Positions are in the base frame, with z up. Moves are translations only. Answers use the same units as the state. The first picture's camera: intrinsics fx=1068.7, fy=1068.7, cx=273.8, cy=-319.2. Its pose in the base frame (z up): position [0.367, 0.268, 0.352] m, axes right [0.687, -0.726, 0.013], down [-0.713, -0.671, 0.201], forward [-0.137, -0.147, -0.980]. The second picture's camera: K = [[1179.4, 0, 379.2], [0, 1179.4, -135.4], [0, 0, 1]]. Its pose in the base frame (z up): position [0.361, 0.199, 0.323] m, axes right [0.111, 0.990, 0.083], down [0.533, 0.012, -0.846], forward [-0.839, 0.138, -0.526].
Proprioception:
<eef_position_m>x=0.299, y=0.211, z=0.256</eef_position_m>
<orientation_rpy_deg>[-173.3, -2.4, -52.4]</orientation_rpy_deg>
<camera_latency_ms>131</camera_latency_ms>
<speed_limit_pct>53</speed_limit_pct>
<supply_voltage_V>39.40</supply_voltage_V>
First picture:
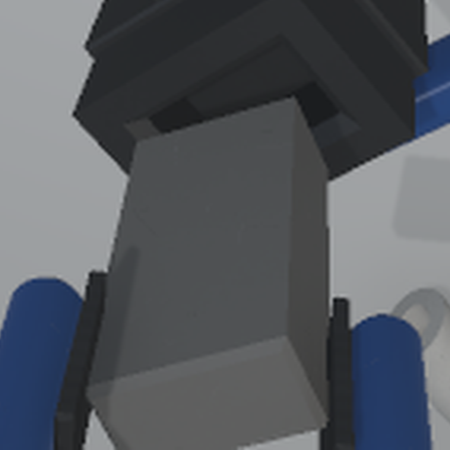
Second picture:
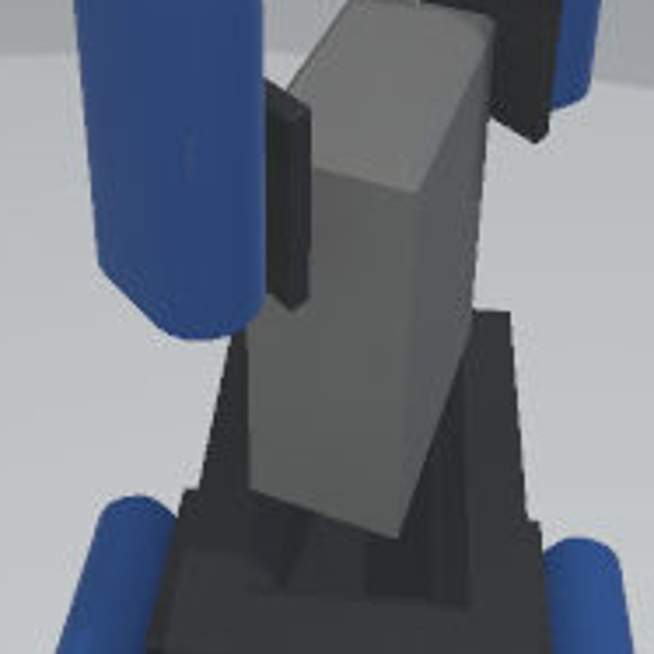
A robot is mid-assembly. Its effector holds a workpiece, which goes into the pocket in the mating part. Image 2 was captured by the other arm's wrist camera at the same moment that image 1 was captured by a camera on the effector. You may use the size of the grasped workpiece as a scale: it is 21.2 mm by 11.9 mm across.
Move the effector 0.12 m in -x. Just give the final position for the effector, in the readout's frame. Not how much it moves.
x=0.179, y=0.211, z=0.256
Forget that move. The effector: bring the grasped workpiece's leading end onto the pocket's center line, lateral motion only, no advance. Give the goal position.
x=0.300, y=0.211, z=0.256
